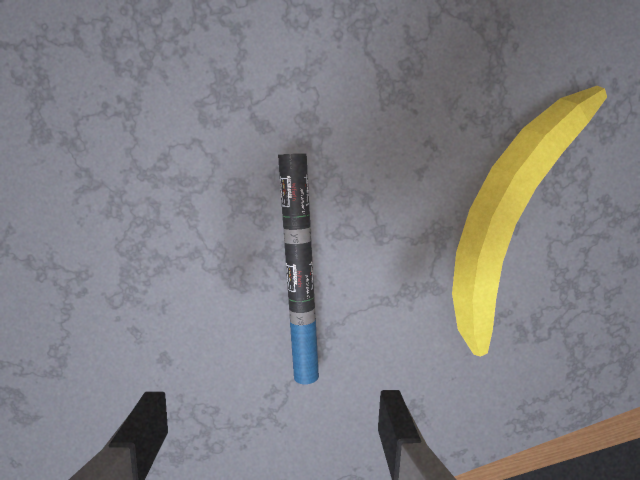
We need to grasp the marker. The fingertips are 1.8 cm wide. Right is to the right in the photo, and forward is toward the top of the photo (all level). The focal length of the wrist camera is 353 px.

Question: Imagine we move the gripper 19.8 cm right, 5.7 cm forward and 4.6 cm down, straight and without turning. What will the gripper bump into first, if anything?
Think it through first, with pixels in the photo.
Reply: Path of the gripper's tip: (274, 411) to (639, 252)
Height above the table: 7.8 cm to 3.3 cm
Nothing is in the way.
Answer: Nothing

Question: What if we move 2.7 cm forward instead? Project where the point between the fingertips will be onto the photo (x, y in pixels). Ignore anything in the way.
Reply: (272, 354)

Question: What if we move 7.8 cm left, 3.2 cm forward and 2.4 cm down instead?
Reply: (109, 323)

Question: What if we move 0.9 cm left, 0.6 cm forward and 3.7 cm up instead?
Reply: (237, 476)

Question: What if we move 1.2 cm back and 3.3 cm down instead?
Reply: (280, 387)
